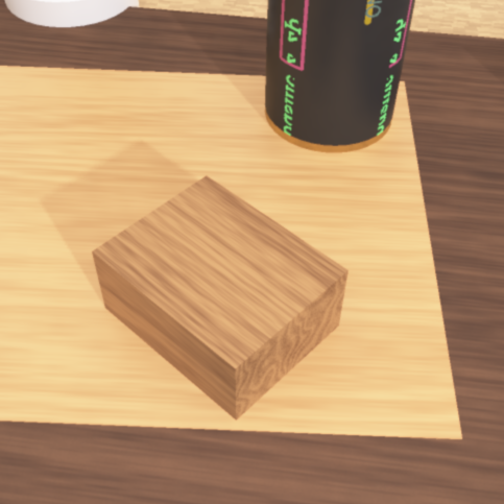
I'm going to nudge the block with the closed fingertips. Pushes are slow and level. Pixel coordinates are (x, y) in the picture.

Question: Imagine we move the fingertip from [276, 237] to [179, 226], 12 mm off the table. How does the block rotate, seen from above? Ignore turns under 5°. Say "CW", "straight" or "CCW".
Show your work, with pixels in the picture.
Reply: In the picture, it goes mostly left.
The center of mass is at [220, 290]. Projected to the push's height, it's at [220, 299].
The push's line passes above the center of mass.
Pushing left, above the center of mass, turns it counterclockwise.
Answer: CCW
